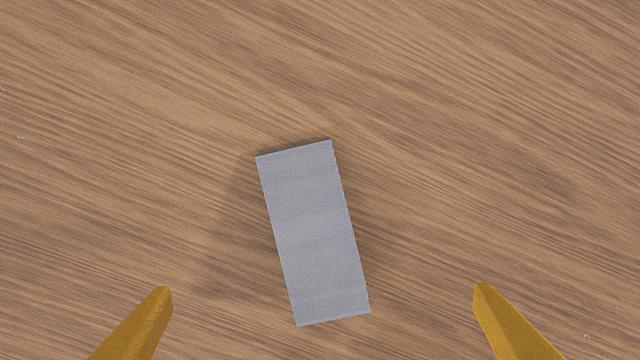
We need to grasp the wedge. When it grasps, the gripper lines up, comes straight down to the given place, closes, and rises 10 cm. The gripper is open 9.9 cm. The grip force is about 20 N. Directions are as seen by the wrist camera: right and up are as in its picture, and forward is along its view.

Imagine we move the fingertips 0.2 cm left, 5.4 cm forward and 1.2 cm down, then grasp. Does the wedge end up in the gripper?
Yes

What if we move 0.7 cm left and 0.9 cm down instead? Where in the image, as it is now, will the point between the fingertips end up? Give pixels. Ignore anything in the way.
(301, 324)

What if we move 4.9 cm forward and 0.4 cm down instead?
(321, 277)

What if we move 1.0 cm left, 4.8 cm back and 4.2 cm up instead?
(279, 165)

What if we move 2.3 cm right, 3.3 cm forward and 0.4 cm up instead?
(379, 266)
